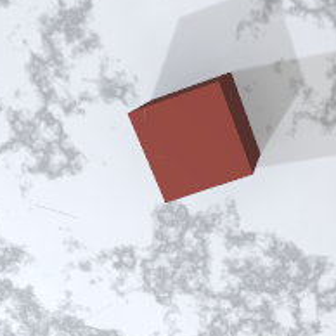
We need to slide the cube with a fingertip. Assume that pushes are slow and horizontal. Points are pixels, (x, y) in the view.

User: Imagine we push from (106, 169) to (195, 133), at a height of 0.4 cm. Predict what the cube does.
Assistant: It slides along with almost no turn.
